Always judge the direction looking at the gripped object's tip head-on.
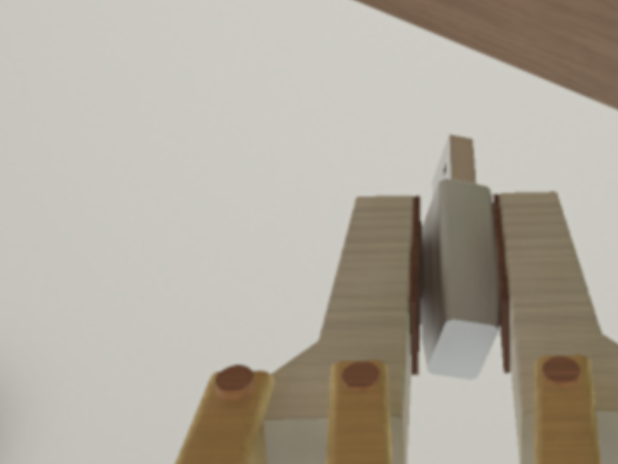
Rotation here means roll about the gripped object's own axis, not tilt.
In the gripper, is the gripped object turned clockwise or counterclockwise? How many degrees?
counterclockwise, 17°
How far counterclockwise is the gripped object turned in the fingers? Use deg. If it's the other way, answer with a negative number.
17
